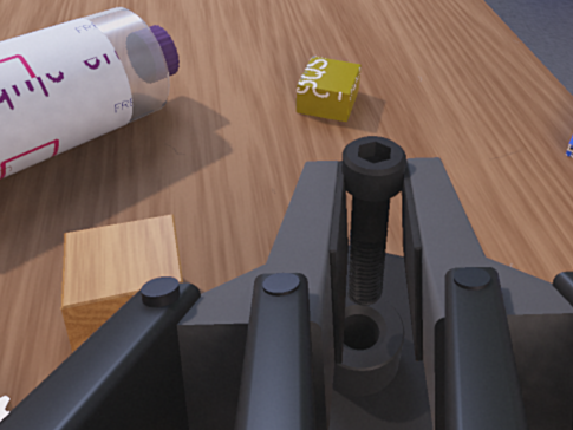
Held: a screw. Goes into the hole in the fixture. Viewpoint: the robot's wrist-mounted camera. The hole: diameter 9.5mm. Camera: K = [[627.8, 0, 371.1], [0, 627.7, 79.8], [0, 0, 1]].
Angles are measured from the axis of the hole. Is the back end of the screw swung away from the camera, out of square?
Yes
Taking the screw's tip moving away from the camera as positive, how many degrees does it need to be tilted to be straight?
2°
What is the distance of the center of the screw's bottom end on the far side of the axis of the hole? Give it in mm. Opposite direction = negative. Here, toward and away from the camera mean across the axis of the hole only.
1.3
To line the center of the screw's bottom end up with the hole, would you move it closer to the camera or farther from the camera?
Closer
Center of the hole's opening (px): [359, 327]
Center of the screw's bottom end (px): [364, 292]
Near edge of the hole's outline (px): [357, 345]
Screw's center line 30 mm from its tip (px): [372, 187]
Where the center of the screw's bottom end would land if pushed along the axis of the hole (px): [359, 322]
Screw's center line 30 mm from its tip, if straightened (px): [378, 192]
